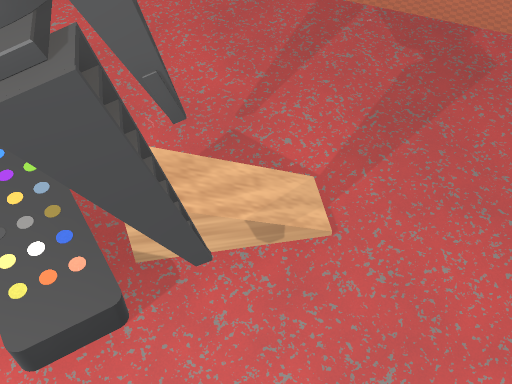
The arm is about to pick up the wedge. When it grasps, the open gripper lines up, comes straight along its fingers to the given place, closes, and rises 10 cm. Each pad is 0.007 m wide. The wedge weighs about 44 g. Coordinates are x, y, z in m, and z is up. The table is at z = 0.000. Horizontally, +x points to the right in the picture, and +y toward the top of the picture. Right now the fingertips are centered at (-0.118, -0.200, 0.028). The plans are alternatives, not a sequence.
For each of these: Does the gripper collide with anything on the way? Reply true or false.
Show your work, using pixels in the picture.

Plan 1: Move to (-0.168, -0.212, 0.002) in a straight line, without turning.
Path of the gripper's tip: (190, 181) to (85, 237)
Height above the table: 0.028 m to 0.002 m
After 0.031 m, a finger hits the remote at (121, 292).
Answer: true

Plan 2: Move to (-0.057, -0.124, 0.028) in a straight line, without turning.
Path of the gripper's tip: (190, 181) to (316, 76)
Height above the table: 0.028 m to 0.028 m
Nothing is in the way.
Answer: false

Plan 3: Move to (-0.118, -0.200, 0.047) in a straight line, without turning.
Path of the gripper's tip: (190, 181) to (186, 150)
Height above the table: 0.028 m to 0.047 m
Nothing is in the way.
Answer: false
